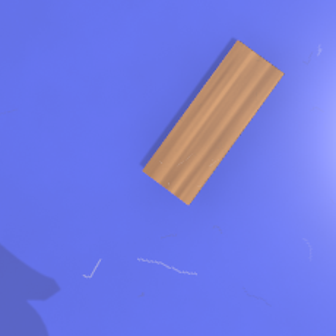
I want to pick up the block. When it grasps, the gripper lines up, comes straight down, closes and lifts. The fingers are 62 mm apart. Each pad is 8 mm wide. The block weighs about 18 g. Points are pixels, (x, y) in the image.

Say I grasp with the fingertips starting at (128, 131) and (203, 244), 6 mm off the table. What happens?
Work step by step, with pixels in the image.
Way in: clear.
The fingers overlap it by 10 mm from their tips.
They meet a corner or a slope.
That's too steep for friction to hold.
Answer: It slips out as the fingers close.
